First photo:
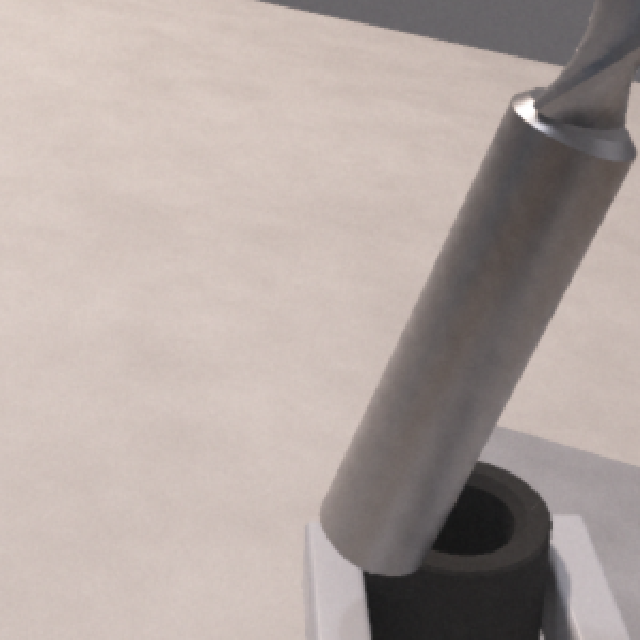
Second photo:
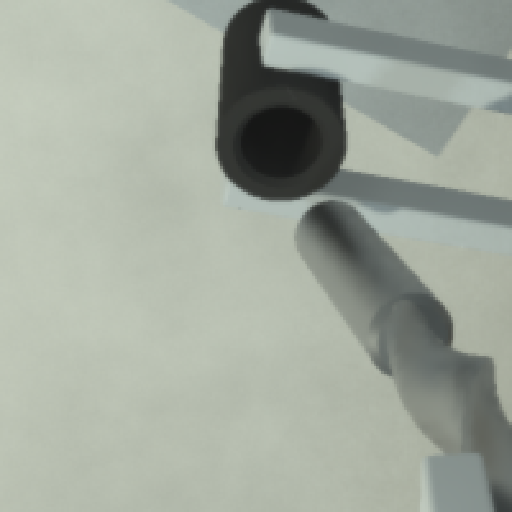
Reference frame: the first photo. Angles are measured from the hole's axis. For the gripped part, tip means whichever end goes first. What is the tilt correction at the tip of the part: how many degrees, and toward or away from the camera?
3° toward the camera

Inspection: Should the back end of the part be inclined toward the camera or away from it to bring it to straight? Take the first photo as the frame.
The back end should be inclined 3° away from the camera.

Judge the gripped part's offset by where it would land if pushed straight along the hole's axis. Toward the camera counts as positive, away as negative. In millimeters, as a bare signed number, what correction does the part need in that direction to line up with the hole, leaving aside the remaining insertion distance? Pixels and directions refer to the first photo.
-13.6

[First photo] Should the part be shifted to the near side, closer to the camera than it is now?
No

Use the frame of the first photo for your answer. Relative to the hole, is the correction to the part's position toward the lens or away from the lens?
Away from the lens

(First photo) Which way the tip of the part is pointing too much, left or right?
It points too much to the left.

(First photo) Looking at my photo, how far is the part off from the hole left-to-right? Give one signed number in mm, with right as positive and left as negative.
-9.7 mm

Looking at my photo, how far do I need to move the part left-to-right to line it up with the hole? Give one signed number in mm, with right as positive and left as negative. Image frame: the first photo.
+9.7 mm
